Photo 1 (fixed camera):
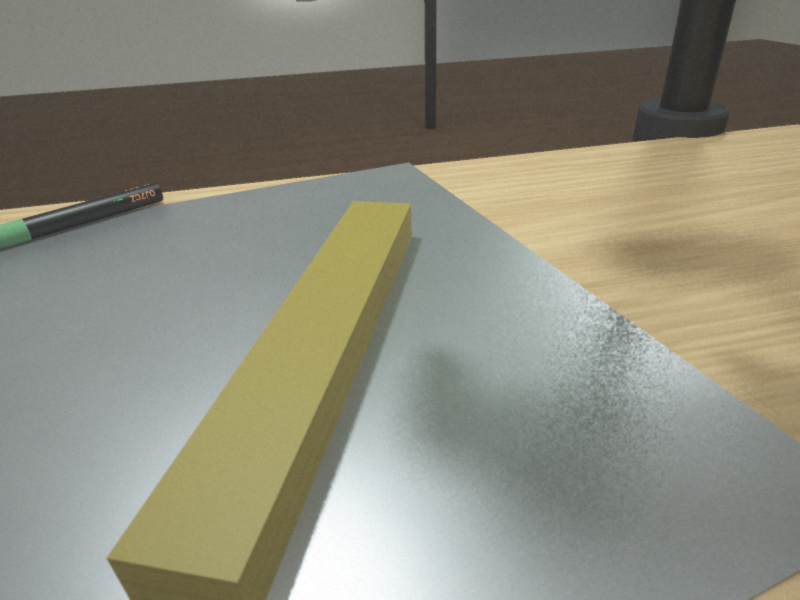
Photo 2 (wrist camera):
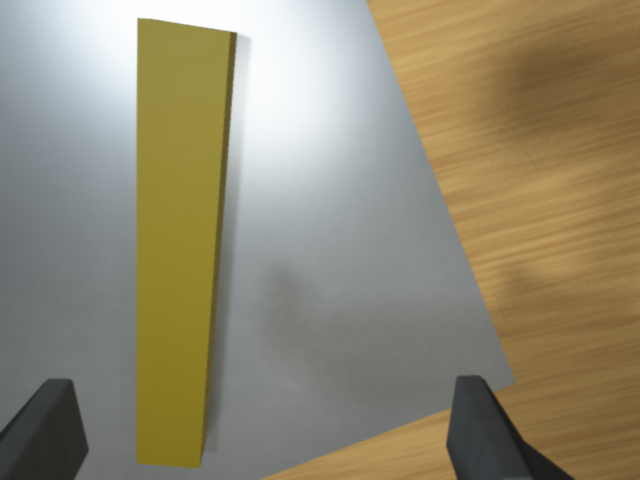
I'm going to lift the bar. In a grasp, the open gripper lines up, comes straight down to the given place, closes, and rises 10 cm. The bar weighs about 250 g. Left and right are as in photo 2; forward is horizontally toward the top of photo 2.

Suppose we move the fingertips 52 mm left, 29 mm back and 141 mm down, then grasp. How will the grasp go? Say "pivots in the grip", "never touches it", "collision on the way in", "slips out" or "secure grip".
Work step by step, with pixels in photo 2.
Open fingertips: (103, 275) and (287, 274)
Their height above the table: 15 mm
Way in: clear.
The fingers overlap it by 11 mm from their tips.
Width at the pads: 43 mm
Once gripped, the pads press on it about 5° from head-on.
Weight: about 250 g
Center of mass: (179, 278), 3 mm horizontally from the middle of where it's gripped
The pads can hold that.
Answer: secure grip
